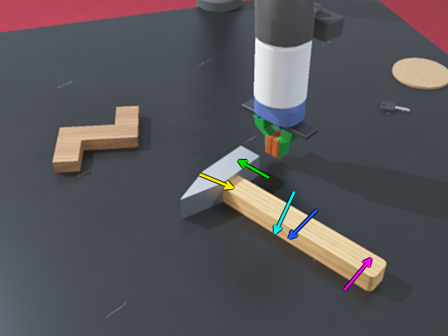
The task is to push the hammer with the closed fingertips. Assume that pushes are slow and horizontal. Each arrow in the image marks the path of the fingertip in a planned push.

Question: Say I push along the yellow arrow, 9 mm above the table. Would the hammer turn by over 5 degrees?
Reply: No
